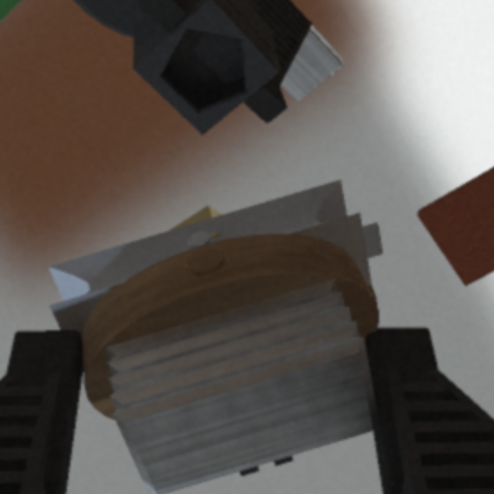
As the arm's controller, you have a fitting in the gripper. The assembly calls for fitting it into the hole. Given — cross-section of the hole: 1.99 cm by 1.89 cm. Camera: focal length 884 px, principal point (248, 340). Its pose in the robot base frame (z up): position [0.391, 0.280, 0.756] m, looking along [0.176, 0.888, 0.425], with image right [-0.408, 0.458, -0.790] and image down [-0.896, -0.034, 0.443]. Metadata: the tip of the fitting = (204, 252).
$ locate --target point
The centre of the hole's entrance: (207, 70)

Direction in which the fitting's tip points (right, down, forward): [-0.19, -0.60, 0.78]
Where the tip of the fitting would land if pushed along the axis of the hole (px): (192, 80)

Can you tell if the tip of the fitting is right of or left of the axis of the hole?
Left

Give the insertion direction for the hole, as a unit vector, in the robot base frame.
[0.78, 0.63, 0.07]

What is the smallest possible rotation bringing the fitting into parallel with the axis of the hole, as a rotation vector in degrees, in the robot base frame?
[-5, 7, -1]

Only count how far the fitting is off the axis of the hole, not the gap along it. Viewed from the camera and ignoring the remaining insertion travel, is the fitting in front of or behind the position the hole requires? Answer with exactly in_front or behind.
behind

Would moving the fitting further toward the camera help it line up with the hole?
Yes

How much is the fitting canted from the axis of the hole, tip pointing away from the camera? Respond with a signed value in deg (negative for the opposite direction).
+5

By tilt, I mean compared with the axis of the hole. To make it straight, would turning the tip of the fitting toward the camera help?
Yes

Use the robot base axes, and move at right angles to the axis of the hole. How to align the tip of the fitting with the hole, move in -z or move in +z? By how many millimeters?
-z, 4 mm

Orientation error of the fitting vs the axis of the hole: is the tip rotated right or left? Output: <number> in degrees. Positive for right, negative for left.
-6

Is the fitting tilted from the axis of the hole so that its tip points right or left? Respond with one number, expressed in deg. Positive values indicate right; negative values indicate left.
-6

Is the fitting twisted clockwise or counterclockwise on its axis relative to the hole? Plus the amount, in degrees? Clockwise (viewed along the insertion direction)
Clockwise, 28°
